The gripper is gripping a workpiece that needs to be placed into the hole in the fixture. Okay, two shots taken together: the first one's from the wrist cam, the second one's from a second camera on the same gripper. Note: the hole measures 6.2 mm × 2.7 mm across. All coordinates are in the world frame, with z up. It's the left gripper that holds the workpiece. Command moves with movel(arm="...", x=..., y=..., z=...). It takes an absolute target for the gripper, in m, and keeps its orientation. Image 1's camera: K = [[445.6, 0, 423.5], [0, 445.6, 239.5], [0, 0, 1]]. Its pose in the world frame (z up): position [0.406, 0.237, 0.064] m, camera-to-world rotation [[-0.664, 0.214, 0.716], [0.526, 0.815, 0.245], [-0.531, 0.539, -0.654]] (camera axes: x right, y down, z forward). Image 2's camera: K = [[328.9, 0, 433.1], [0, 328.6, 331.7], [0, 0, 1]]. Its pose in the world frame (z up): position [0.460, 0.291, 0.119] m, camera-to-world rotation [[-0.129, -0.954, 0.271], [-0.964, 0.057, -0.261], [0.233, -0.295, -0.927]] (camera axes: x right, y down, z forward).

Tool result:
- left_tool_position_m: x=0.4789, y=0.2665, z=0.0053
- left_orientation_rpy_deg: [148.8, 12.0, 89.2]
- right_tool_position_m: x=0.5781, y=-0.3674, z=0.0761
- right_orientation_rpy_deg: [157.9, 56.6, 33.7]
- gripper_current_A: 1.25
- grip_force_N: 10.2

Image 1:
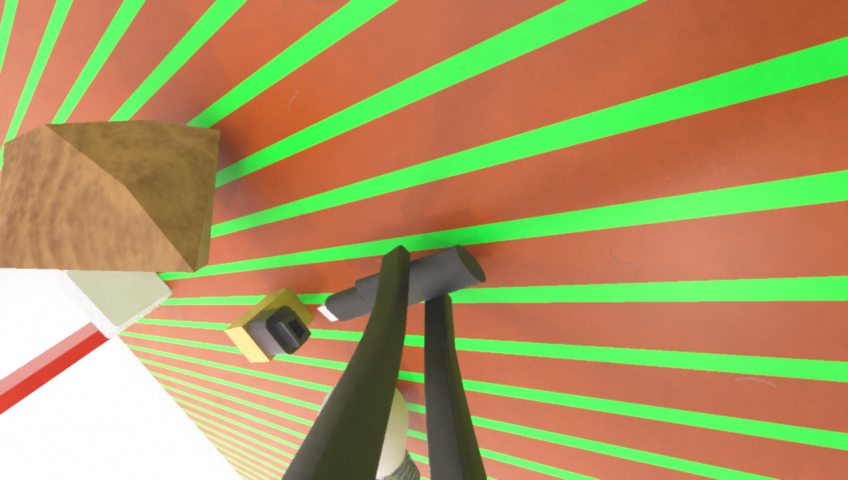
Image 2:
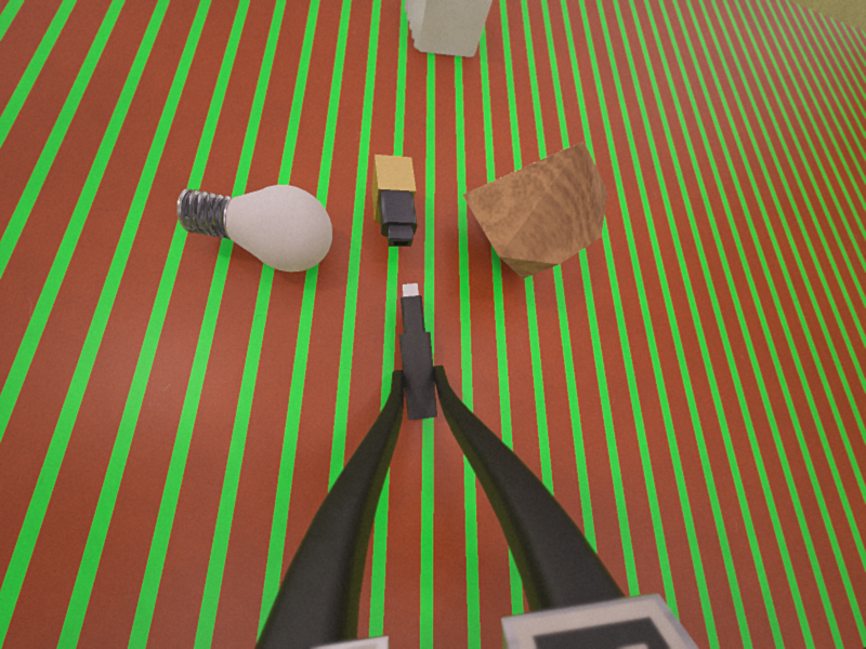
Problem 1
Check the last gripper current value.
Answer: 1.25 A
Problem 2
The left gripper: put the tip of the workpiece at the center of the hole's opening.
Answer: movel(arm="left", x=0.4944, y=0.2686, z=0.0076)
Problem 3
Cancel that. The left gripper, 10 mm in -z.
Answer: movel(arm="left", x=0.4789, y=0.2665, z=-0.0047)
